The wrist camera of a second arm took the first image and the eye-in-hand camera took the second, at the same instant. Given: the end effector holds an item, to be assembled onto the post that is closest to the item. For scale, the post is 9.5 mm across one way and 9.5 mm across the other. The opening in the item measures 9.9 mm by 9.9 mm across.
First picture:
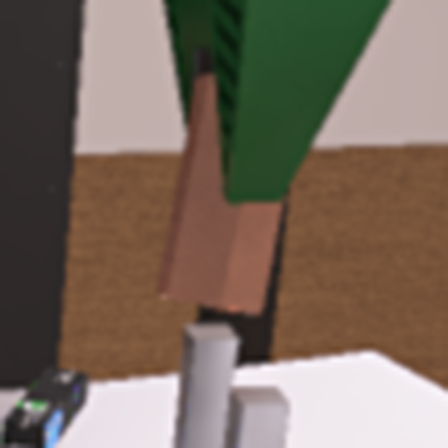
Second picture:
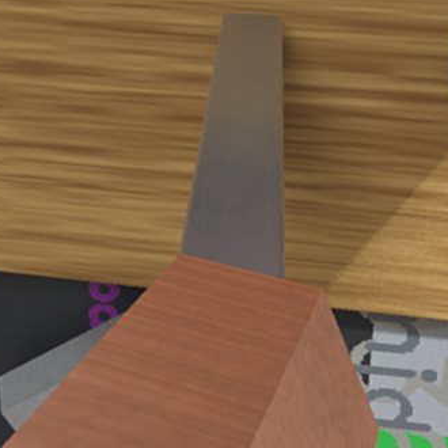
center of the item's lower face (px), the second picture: (234, 384)
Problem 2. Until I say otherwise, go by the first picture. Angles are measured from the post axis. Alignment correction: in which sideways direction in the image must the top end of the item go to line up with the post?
Left
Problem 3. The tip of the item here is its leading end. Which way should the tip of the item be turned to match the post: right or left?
Right
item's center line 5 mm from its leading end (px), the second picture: (218, 412)
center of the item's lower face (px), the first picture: (207, 303)
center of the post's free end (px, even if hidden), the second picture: (227, 319)
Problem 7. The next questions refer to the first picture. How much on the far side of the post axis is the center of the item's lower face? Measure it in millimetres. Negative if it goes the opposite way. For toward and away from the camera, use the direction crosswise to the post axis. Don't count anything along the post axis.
-1
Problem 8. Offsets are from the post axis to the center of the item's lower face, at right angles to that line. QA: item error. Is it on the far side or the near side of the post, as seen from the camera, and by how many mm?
Near side, 1 mm
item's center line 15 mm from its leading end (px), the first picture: (221, 232)
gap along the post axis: 7 mm
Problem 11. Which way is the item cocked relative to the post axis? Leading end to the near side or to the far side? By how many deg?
14° to the near side
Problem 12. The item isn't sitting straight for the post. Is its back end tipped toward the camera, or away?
Away
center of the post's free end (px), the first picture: (211, 332)
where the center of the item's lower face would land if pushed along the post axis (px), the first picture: (204, 333)
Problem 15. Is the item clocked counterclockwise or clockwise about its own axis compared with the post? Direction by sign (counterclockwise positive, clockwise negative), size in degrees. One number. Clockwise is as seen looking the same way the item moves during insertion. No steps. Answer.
-3
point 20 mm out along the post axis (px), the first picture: (220, 240)
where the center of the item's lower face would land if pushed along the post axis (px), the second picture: (237, 338)
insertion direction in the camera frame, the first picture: [-0.07, 0.99, 0.12]
